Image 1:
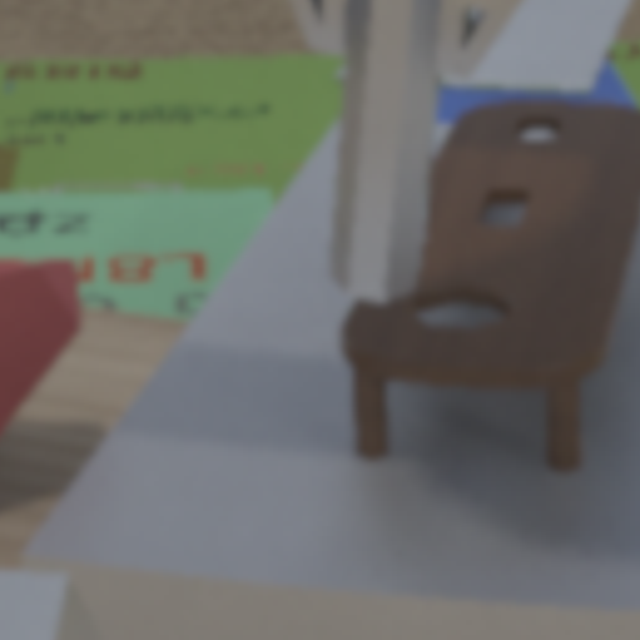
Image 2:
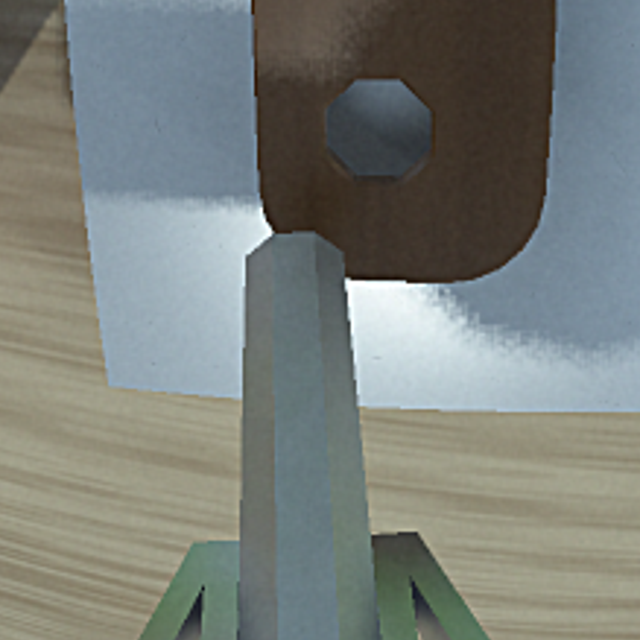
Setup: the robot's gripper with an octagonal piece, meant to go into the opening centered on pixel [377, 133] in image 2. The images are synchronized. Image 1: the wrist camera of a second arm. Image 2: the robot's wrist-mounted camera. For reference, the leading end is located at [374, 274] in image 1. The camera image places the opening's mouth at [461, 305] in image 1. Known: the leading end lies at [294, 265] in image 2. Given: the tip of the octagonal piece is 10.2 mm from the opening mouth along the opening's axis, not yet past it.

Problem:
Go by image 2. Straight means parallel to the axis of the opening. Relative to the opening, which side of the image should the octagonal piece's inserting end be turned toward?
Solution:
Right
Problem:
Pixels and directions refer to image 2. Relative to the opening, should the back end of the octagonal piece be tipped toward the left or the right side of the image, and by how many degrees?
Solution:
Toward the left side, 13.5 degrees
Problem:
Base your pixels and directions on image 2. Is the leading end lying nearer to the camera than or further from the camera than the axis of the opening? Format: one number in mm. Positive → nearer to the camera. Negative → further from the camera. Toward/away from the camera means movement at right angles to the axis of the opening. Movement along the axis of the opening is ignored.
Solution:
-16.3
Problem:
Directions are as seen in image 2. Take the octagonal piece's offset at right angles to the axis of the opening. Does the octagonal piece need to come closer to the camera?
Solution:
Yes.
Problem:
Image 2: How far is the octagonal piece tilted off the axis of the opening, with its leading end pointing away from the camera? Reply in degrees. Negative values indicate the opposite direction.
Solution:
-14.9
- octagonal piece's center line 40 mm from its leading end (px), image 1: [395, 44]
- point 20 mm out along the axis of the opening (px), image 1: [458, 178]
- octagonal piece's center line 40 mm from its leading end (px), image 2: [306, 555]
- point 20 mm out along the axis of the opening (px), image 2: [366, 188]
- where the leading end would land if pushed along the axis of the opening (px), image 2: [306, 232]
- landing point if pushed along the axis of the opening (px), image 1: [376, 340]
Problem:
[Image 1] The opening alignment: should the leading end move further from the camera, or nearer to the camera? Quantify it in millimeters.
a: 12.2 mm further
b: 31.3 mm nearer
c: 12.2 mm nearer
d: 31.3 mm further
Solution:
a
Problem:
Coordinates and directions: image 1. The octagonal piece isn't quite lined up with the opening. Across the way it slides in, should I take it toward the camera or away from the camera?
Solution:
away
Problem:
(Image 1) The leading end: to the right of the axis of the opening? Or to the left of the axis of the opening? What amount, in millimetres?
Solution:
left, 12.2 mm
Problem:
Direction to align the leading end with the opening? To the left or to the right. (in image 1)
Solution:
right
